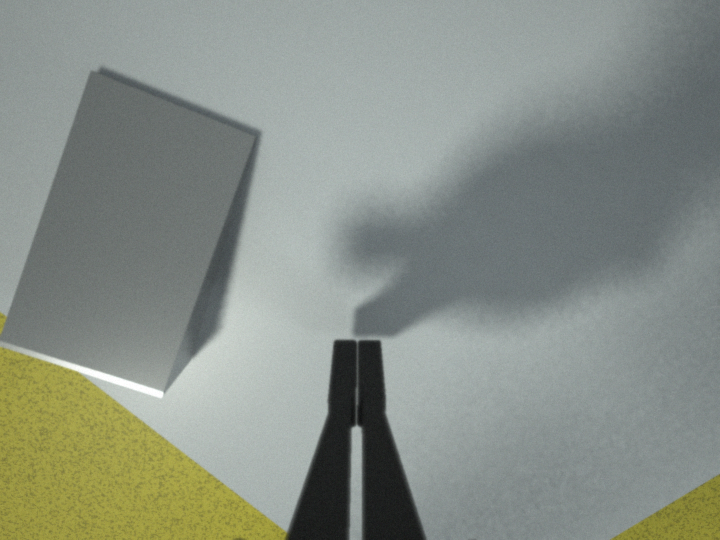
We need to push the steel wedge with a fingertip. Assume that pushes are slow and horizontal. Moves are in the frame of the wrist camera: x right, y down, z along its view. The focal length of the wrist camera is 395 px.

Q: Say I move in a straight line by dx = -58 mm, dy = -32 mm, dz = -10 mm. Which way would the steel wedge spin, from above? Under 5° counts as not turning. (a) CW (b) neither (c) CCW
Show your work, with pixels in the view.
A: The push goes from (357, 352) to (175, 260).
In the view, it goes mostly left.
The center of mass is at (129, 267). Projected to the push's height, it's at (123, 270).
The push's line passes above the center of mass.
Pushing left, above the center of mass, turns it counterclockwise.
Answer: c
